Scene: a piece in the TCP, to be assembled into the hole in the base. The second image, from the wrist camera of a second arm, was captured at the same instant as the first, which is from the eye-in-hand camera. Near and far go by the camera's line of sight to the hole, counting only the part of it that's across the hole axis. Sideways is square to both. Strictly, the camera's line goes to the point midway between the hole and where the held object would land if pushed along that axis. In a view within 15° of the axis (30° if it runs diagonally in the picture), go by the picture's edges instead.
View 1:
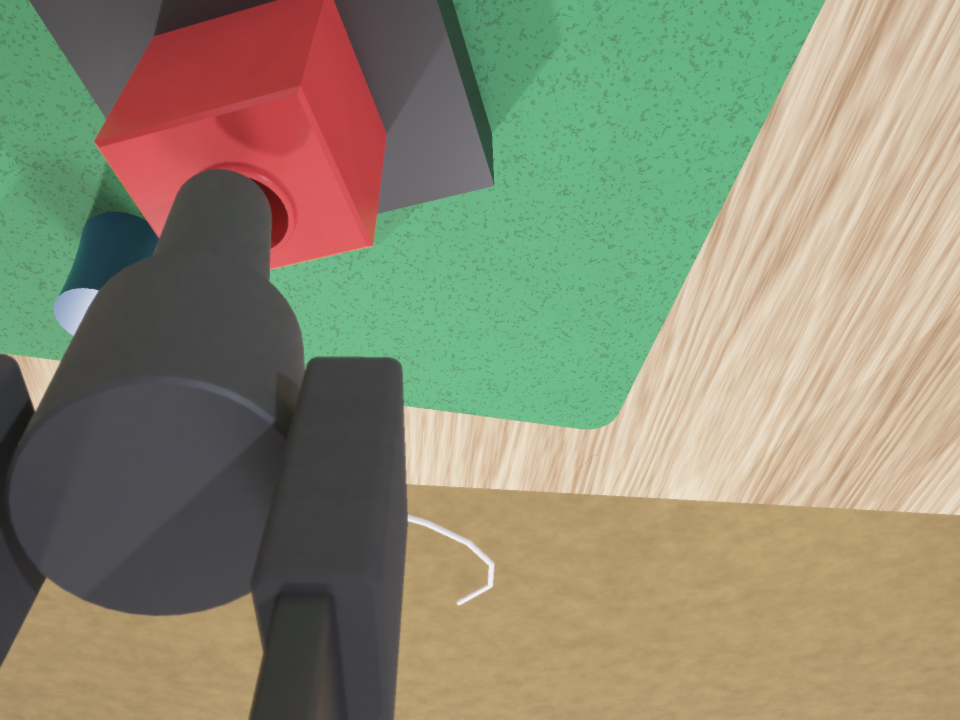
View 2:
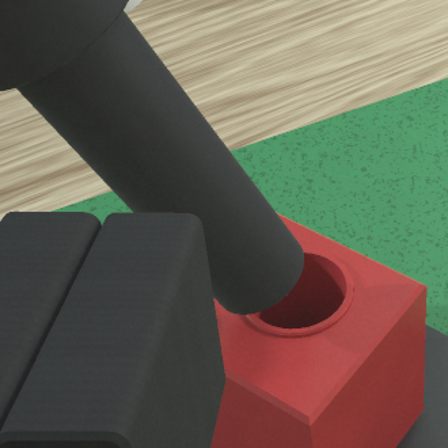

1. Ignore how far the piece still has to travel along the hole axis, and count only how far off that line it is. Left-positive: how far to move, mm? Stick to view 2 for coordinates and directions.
-6.0 mm

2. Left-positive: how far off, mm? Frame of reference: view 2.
6.0 mm

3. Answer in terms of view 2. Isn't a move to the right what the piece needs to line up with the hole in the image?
Yes

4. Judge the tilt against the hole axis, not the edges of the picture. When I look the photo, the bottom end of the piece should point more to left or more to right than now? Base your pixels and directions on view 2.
left

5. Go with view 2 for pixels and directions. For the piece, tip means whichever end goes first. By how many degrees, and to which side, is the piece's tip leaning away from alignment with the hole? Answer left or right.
22 degrees, right

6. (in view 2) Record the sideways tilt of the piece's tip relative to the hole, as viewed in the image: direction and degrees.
Right, 22°

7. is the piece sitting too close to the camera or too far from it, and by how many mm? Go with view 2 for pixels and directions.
too close to the camera, 3.8 mm

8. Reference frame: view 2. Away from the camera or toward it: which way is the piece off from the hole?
toward

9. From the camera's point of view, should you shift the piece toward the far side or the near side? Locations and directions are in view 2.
The far side
